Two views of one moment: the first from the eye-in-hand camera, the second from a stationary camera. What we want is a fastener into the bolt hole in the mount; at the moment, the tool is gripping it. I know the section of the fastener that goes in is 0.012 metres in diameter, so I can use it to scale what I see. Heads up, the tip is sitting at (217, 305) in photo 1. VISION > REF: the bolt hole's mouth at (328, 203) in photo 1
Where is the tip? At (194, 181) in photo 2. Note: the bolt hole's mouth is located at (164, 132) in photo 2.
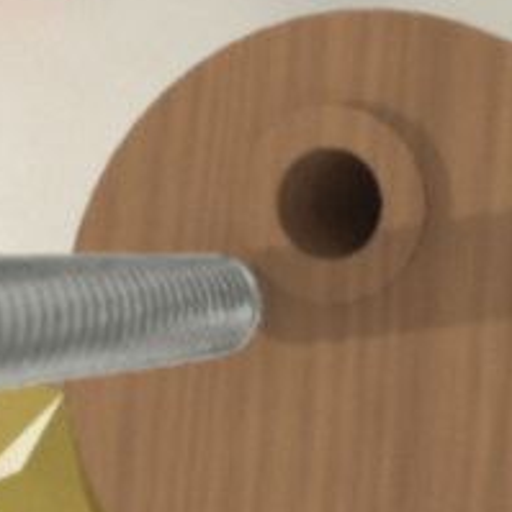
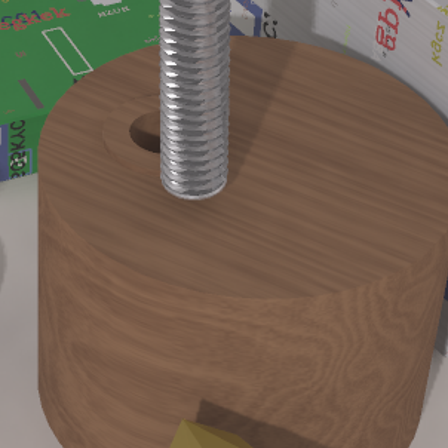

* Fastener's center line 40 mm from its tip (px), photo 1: (16, 319)
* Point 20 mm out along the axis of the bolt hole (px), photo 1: (259, 205)
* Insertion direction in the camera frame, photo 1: [0.37, 0.07, 0.93]
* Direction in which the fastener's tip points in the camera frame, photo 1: [0.39, 0.11, 0.91]
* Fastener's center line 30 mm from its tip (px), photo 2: (194, 39)
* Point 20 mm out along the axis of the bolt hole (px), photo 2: (170, 41)
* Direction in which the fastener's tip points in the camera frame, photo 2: [0.01, 0.74, 0.67]
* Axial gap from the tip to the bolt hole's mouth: 2.2 mm
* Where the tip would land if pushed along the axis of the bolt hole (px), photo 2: (193, 190)
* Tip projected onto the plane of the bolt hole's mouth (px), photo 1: (225, 303)
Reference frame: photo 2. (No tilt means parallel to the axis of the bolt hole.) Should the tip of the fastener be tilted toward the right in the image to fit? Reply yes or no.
no
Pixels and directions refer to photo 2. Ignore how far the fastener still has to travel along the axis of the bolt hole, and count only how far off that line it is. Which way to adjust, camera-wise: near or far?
Far.
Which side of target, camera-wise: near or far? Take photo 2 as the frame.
Near.
